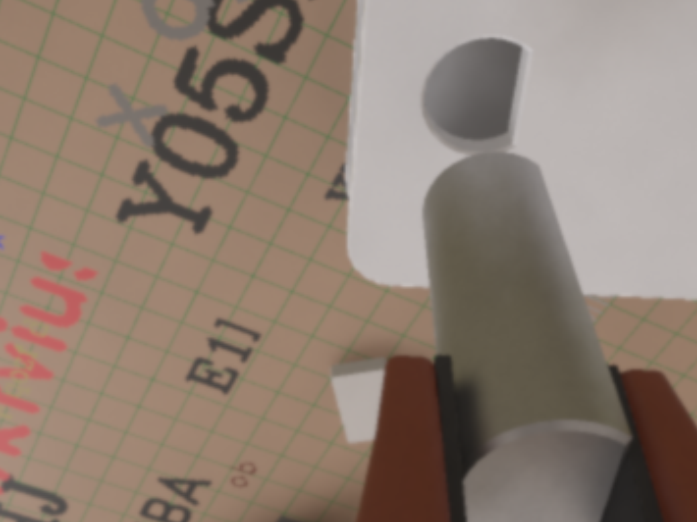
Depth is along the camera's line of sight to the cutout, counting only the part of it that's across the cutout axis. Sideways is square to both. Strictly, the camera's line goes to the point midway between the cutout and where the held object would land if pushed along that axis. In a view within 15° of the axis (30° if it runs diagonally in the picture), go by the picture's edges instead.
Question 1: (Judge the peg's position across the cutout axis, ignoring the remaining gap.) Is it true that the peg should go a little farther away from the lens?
No

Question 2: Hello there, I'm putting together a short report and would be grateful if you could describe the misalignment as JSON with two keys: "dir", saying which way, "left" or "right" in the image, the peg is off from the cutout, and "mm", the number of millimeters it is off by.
{"dir": "left", "mm": 4.9}

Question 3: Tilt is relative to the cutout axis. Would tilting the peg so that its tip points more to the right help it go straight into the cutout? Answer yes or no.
no

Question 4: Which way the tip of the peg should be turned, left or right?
It should be turned to the left.
